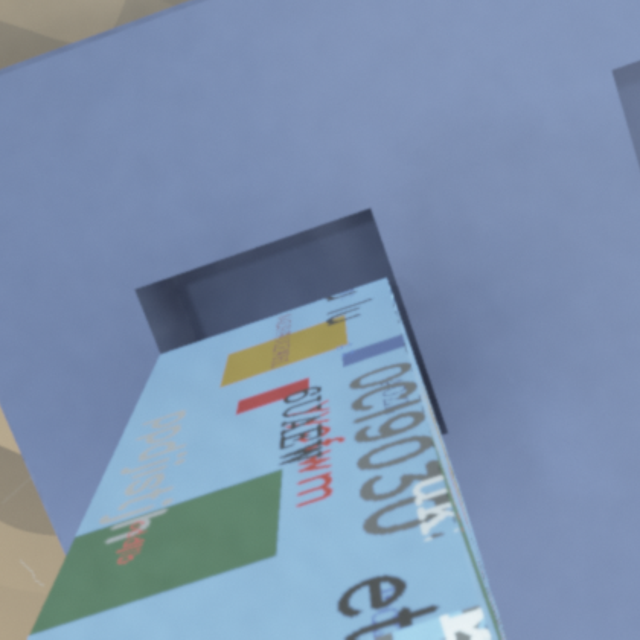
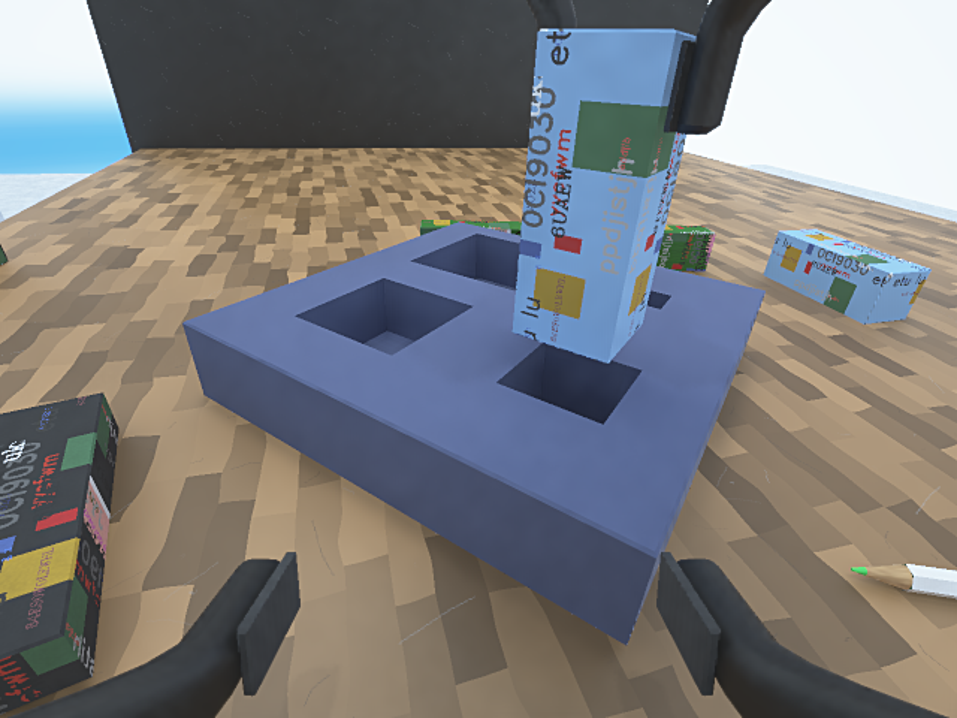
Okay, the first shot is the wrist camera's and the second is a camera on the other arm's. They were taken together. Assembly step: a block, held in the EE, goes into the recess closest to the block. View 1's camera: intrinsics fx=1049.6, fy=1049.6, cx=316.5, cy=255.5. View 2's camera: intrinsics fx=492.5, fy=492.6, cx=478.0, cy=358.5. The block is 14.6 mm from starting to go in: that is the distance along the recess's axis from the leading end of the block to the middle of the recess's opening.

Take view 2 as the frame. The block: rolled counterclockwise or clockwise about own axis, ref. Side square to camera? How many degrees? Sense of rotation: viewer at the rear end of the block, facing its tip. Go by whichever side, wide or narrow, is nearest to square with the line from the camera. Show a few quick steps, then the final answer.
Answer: Across its tip, its midline runs from (537, 316) to (624, 343)
Square to the camera, that would run from (532, 322) to (627, 336)
So it's rolled about 19° clockwise
Answer: 19° clockwise
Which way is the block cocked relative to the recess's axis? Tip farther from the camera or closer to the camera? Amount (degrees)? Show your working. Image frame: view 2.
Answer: If it were straight, the block would be seen about 64° from end-on
It's seen about 64° from end-on
Its rear end leans 64 - 64 = 0°
Answer: 0°
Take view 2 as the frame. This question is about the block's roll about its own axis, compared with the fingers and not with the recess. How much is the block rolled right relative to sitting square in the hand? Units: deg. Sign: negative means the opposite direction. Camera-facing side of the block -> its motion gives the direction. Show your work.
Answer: Across its tip, its midline runs from (537, 316) to (624, 343)
Square in the fingers, that would run from (546, 312) to (616, 348)
So it's rolled about 19° right
Answer: +19
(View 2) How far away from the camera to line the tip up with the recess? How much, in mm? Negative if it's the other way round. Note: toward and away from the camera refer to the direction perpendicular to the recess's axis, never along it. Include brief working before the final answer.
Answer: View 2: tip at (578, 329), recess at (571, 376)
View 1: tip at (312, 422), recess at (293, 362)
Let g be the gap along the axis, d the offset away from view 2's camera, and s the offset to the right in view 2
s ≈ 0.0 mm
In view 2 it looks 14.6 mm out along the axis: 0.85 g + 0.53 d = 14.6
In view 1 it looks 2.9 mm across the axis (right is positive): 0.68 d - 0.73 s = 2.9
Solving: g = 14.5 mm, d = 4.3 mm
Answer: -4.3
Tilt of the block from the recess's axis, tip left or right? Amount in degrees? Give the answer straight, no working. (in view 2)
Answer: 0°
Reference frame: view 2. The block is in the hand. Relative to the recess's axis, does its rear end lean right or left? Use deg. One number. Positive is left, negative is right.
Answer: 0
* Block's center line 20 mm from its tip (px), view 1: (312, 489)
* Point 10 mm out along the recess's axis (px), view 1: (292, 385)
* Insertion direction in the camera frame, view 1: [0.00, -0.21, 0.98]
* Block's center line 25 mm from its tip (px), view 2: (591, 250)
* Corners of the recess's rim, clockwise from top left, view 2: (495, 382), (546, 339), (642, 370), (603, 424)
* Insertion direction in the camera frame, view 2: [-0.04, 0.86, 0.51]
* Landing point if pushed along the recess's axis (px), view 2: (572, 369)
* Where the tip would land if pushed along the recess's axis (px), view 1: (312, 384)
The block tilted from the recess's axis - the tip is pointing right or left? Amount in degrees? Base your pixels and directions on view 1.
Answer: 0°
